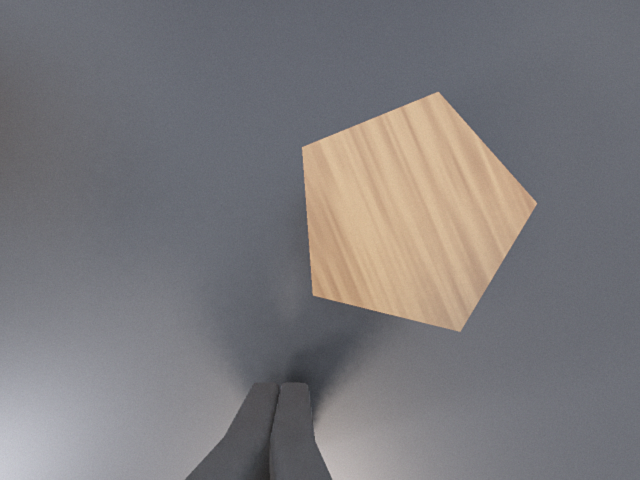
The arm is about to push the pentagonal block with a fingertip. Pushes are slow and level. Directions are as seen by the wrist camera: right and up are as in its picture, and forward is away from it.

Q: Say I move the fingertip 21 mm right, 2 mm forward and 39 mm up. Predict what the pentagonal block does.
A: It slides along with almost no turn.
